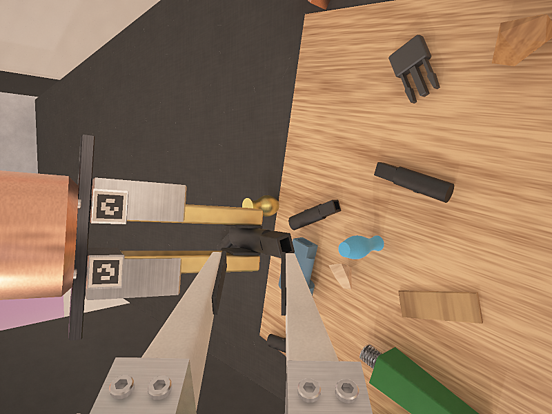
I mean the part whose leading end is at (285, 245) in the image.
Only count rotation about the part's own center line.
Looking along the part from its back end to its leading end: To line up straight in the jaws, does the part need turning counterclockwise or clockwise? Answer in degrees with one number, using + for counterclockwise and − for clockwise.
19.5
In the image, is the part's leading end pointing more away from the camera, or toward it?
toward
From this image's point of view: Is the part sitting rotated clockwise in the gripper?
no
